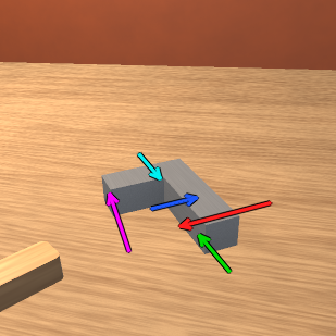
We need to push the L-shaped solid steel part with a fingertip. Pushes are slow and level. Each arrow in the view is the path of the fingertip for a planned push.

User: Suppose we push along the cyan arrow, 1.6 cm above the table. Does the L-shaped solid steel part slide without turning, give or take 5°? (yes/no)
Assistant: yes
